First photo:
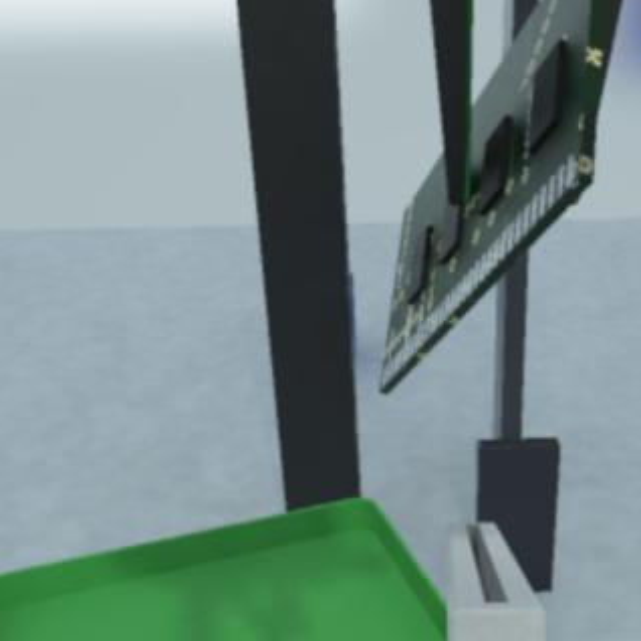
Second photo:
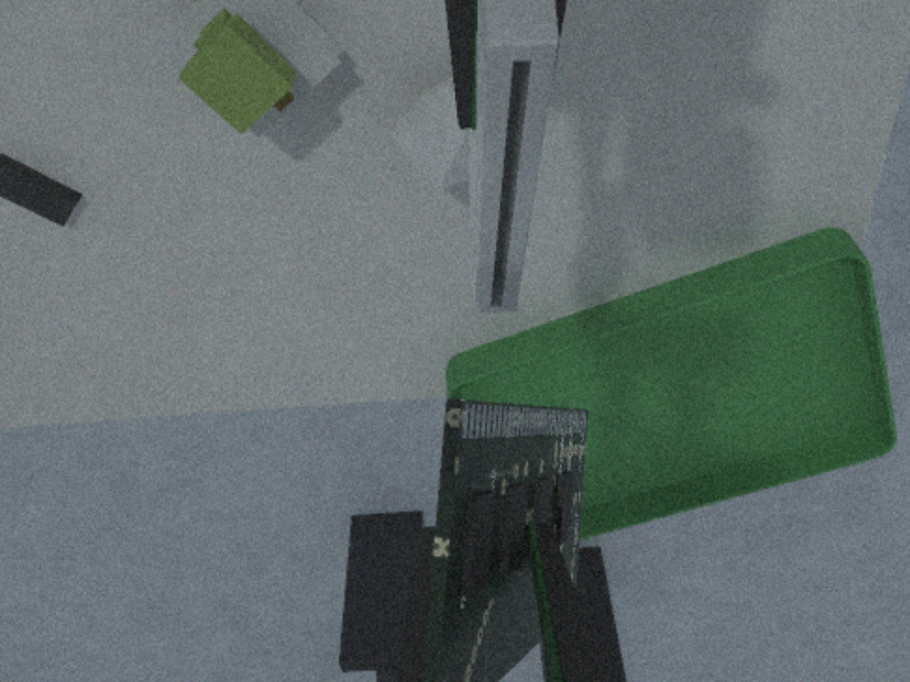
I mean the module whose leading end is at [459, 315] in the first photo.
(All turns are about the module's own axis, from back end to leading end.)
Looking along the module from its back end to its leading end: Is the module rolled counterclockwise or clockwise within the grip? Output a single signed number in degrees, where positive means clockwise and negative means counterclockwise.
-21

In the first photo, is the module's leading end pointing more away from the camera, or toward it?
toward

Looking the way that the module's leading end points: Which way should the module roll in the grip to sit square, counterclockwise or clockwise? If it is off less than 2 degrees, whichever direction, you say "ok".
clockwise
